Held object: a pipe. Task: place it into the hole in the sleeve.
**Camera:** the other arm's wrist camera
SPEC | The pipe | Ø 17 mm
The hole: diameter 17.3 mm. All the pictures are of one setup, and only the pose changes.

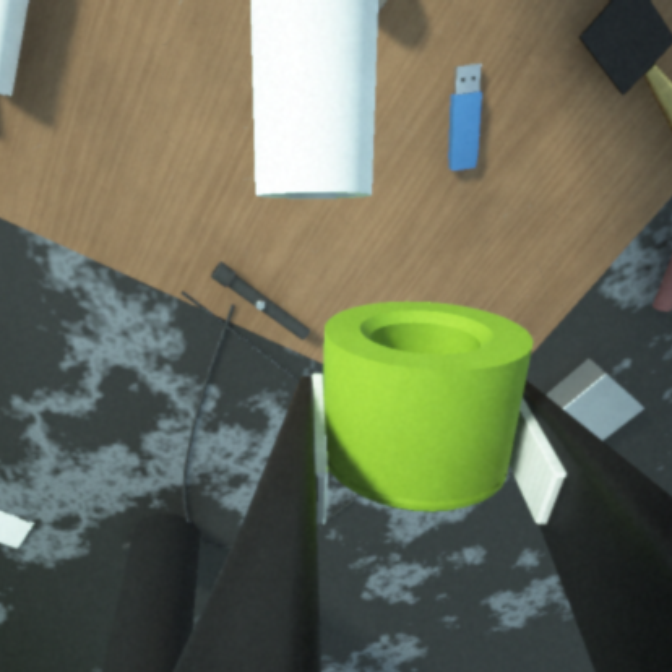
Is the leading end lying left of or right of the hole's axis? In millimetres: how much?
Left, 18.0 mm

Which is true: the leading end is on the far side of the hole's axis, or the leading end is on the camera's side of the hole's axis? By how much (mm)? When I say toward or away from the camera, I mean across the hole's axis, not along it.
Far side, 1.3 mm
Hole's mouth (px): [425, 330]

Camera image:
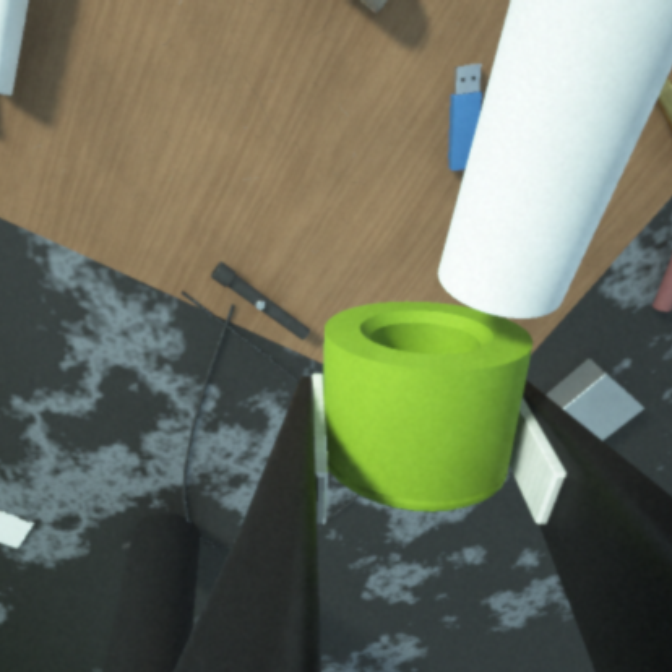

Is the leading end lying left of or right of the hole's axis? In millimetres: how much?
Right, 9.7 mm

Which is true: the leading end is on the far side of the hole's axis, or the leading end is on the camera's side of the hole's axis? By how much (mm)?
Camera's side, 3.8 mm
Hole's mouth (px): [425, 330]

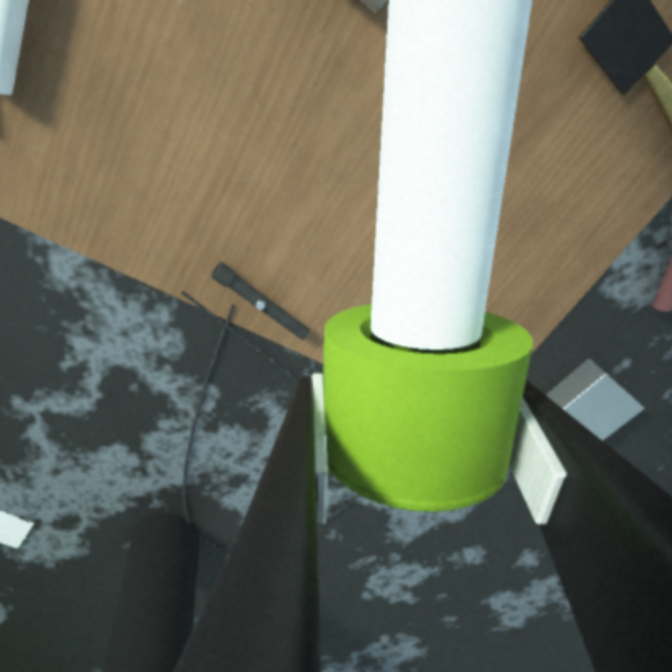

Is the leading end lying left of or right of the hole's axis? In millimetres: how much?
0.0 mm

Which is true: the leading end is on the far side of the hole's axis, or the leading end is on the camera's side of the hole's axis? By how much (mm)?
0.0 mm
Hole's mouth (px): [425, 330]

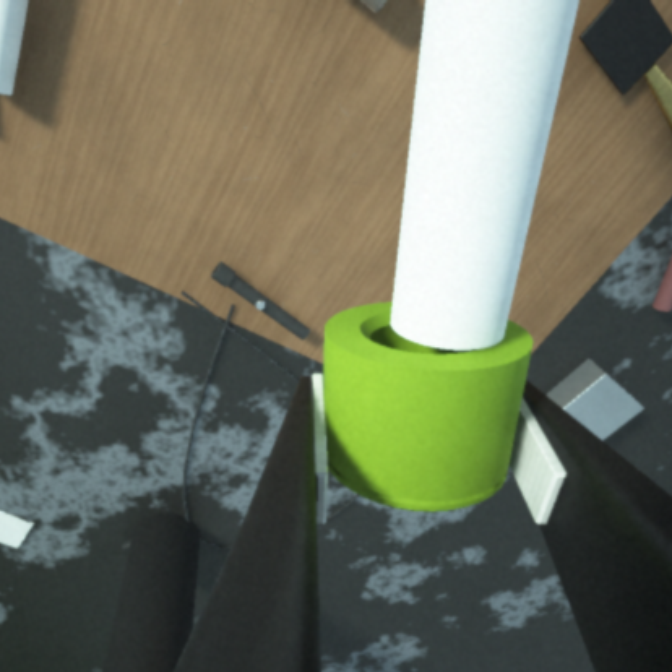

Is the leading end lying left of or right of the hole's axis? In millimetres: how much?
Right, 3.1 mm

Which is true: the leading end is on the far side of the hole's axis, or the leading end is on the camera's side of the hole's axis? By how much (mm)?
Camera's side, 1.3 mm
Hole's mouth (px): [425, 330]
